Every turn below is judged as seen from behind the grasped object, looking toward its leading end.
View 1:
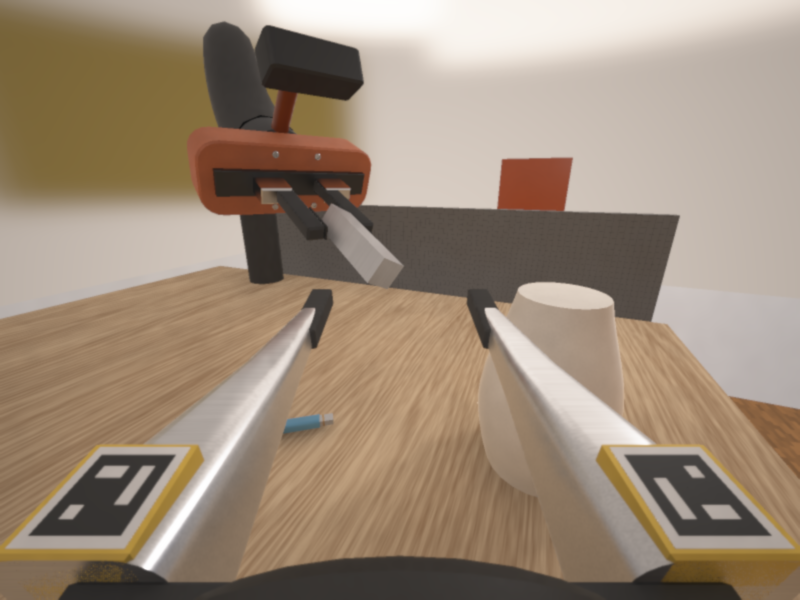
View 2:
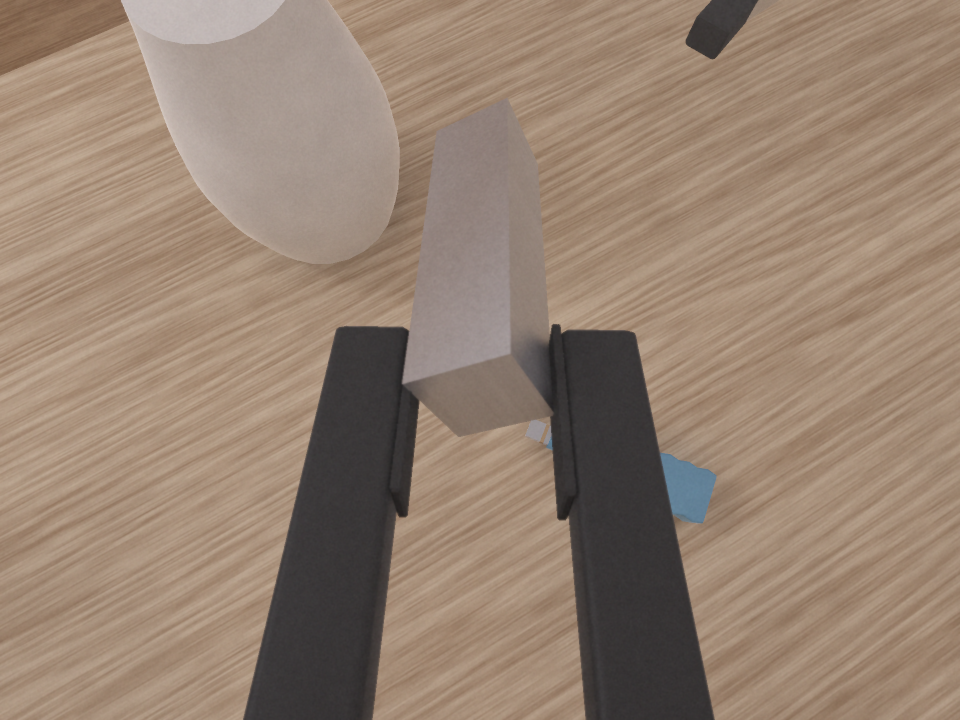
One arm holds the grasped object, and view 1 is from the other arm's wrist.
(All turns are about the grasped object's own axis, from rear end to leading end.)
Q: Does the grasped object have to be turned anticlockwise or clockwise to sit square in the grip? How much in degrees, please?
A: 26.7° clockwise
